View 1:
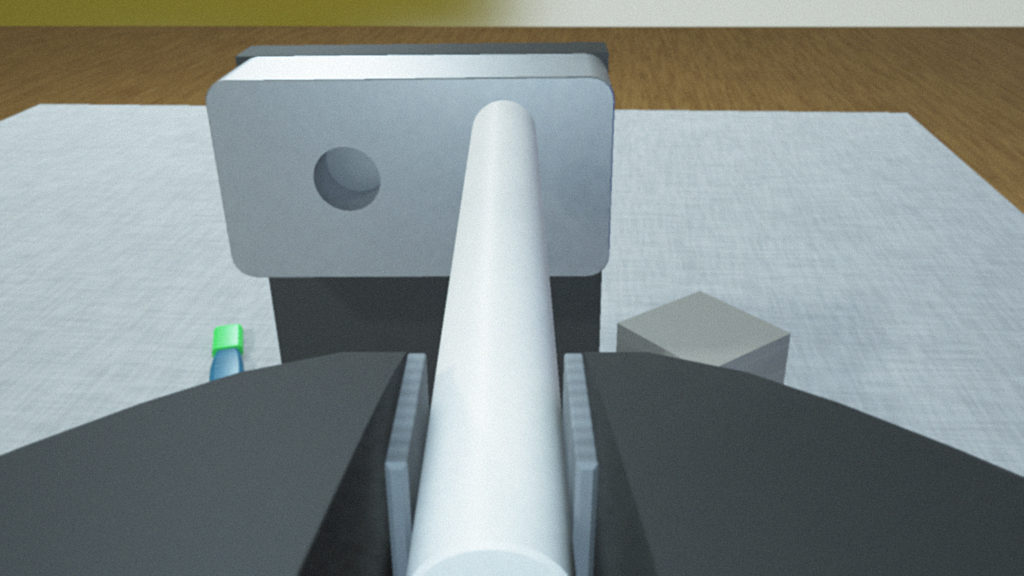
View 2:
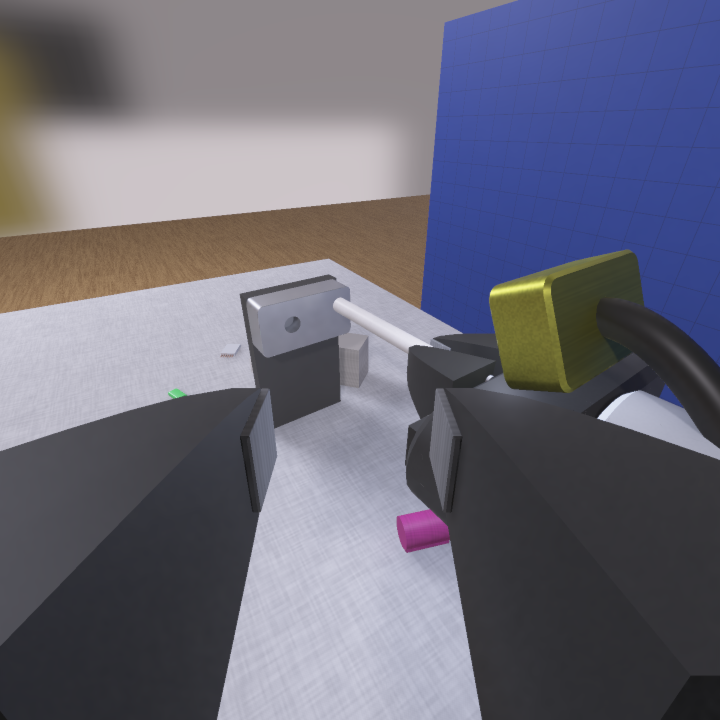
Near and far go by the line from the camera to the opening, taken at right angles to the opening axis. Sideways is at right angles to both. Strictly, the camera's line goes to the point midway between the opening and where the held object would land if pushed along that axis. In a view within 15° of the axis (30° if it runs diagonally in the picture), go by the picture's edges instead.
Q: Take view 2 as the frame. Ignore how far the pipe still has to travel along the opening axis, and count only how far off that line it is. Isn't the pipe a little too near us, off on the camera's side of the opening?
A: No
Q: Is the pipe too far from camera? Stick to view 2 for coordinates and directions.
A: Yes
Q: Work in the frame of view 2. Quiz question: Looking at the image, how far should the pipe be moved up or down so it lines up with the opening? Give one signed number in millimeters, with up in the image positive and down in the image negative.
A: -31 mm
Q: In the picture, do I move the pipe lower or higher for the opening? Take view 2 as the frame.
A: Move it lower in the picture.
